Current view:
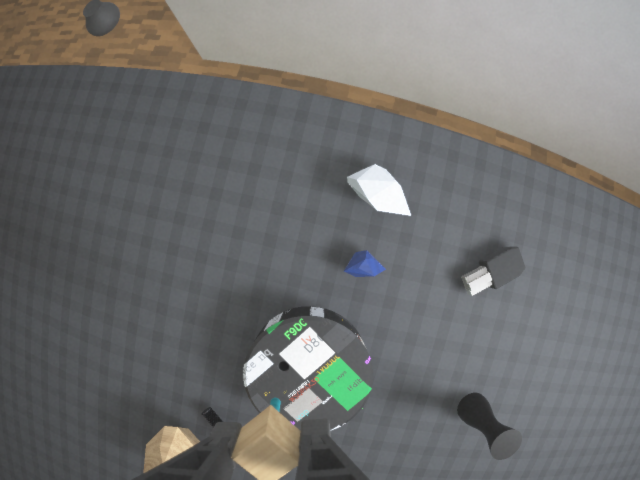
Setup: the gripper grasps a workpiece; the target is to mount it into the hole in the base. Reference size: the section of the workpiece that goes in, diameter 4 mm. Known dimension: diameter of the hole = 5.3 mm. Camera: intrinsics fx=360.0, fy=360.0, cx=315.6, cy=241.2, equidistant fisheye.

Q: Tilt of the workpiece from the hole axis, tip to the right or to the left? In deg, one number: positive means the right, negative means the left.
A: -2
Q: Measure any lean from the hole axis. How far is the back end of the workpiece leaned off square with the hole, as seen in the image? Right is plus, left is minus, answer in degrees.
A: 2°
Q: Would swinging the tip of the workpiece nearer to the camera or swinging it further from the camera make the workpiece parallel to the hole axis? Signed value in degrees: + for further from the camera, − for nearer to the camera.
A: 1
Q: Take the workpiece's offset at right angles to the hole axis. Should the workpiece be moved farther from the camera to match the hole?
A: No
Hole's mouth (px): x=283, y=366
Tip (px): x=275, y=401
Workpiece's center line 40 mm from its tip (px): x=266, y=459
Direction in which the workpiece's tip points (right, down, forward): [-0.03, -0.04, 1.00]
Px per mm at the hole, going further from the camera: 1.8
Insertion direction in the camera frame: [0.00, -0.01, 1.00]
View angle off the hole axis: 21 degrees
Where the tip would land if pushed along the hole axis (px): x=283, y=368
